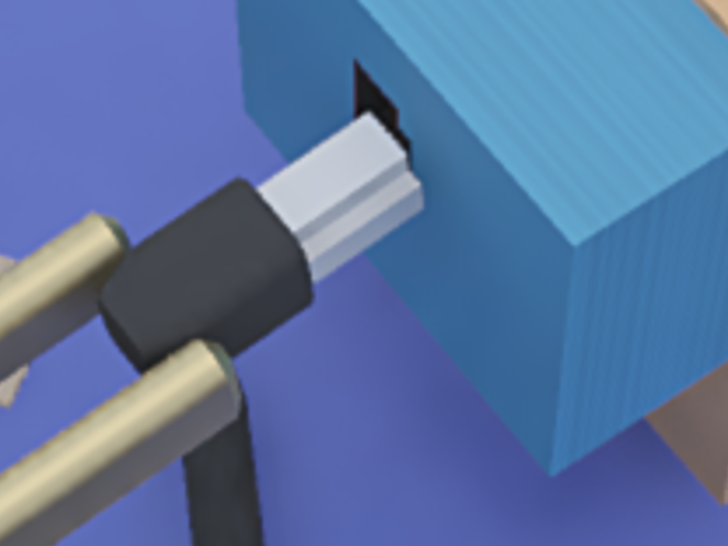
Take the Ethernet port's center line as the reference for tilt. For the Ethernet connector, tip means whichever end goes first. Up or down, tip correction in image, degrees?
Down 3°
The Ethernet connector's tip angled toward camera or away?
toward
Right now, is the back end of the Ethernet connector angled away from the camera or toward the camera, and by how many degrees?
Away from the camera, 4 degrees
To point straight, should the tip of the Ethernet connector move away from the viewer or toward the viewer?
away
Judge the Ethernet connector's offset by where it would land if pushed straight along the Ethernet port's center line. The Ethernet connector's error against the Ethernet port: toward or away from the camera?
Toward
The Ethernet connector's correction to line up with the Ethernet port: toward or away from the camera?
Away
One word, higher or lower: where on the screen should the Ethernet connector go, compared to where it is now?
higher
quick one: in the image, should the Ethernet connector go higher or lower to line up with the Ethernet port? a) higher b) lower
a
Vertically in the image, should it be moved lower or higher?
Higher
